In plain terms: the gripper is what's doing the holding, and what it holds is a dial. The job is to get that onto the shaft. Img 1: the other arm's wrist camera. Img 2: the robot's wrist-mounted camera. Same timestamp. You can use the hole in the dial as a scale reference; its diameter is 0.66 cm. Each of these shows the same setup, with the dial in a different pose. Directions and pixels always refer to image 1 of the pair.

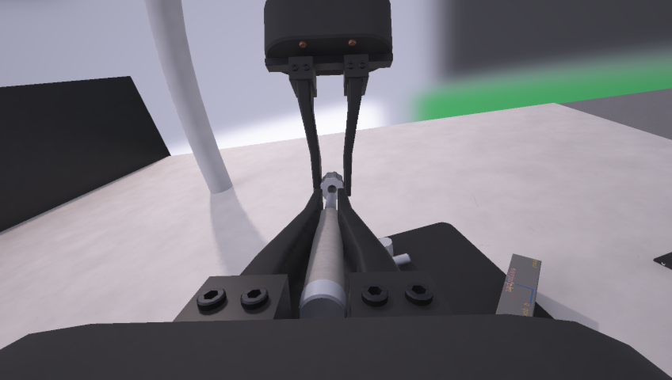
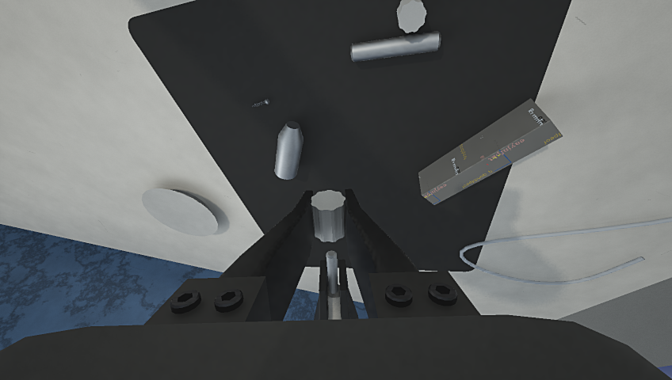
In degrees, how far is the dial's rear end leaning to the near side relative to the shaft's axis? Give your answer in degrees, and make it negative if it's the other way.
0
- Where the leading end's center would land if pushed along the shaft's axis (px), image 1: (331, 196)
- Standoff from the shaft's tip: 18 mm

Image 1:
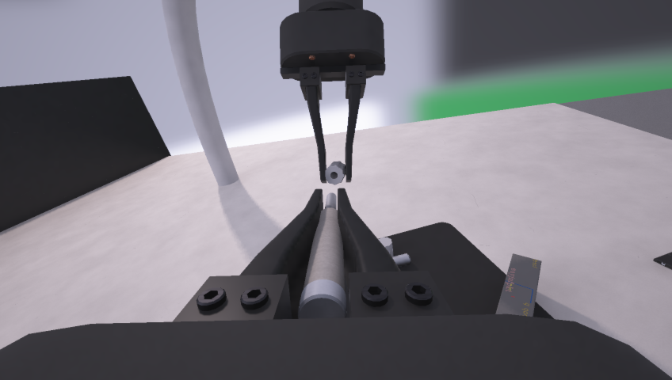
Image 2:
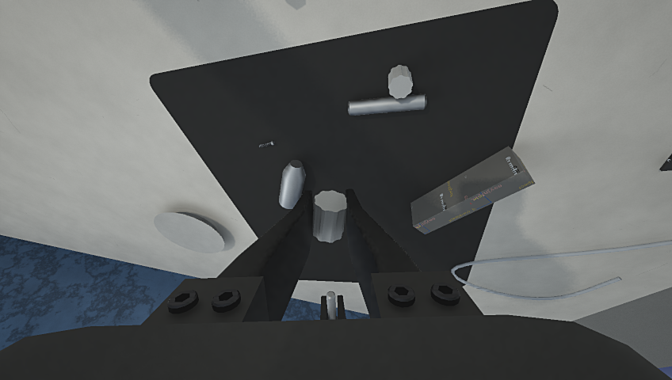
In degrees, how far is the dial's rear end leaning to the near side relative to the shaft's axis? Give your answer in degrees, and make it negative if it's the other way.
2
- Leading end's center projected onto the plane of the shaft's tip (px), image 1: (332, 195)
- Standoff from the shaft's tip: 60 mm
